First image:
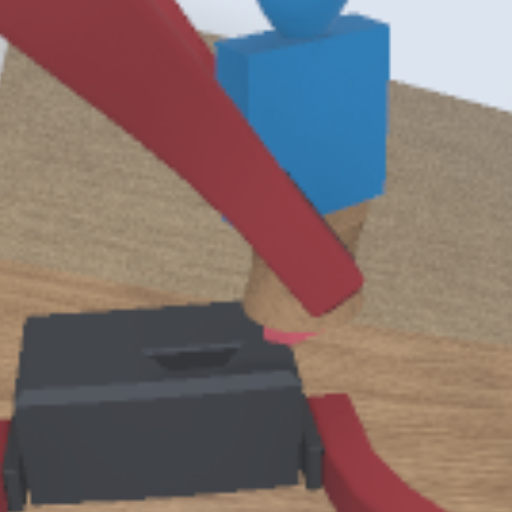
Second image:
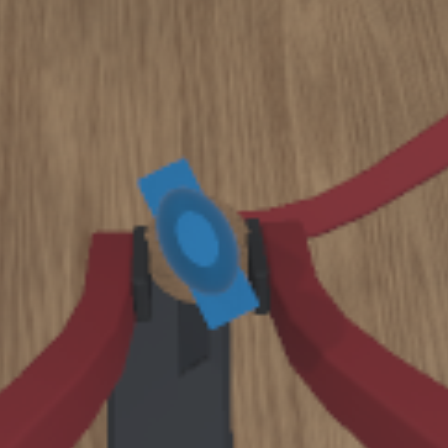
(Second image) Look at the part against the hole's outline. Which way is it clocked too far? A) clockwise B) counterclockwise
B
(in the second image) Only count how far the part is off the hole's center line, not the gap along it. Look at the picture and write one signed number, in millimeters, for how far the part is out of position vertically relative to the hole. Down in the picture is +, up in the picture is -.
-15 mm
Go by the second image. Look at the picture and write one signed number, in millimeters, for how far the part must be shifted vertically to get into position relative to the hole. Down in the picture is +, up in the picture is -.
+15 mm
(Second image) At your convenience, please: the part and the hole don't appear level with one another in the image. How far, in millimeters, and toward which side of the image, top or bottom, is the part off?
Toward the top, 15 mm
